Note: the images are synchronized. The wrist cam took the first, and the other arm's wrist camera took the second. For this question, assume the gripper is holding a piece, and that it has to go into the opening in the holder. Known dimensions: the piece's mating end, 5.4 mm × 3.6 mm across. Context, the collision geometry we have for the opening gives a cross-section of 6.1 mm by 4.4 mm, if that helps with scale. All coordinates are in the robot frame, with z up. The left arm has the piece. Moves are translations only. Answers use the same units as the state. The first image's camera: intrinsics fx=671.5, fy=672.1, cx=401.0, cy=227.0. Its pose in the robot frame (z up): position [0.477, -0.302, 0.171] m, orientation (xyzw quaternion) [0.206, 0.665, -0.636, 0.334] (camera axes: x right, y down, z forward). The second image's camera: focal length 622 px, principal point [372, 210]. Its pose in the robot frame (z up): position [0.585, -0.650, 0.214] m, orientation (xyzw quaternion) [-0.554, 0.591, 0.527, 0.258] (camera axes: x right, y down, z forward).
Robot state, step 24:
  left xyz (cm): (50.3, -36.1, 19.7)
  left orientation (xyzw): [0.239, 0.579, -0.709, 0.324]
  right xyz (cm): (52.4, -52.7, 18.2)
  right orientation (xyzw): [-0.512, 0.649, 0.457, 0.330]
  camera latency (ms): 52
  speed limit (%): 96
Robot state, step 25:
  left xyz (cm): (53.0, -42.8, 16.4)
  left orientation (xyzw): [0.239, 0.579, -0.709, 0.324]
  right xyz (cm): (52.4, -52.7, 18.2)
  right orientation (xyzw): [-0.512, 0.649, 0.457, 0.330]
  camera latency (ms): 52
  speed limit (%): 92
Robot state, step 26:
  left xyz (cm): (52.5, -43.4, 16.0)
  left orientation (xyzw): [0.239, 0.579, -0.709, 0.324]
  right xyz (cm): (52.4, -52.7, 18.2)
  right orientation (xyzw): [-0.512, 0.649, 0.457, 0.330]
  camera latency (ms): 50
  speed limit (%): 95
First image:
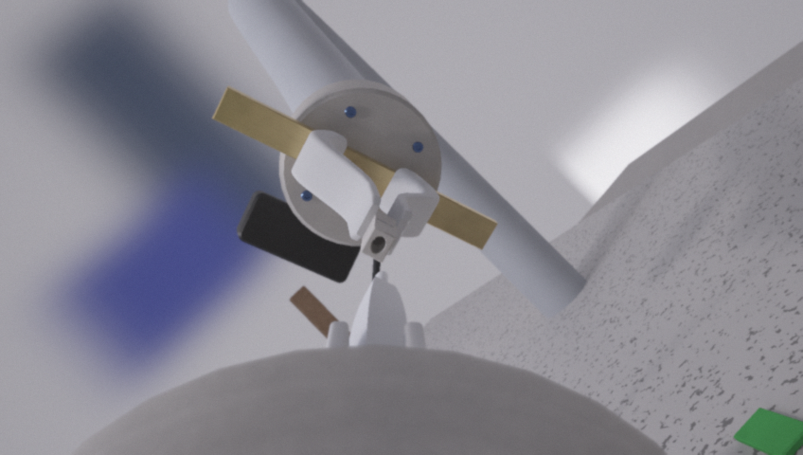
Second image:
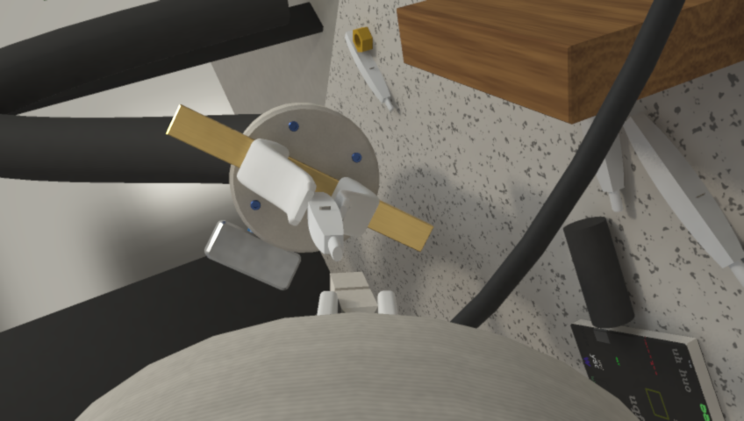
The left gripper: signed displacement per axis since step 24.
(2.2, -7.3, -3.7)
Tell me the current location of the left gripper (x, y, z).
(52.5, -43.4, 16.0)
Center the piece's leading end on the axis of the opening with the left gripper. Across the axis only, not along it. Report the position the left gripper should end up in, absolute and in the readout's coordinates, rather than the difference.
(52.5, -43.4, 16.1)
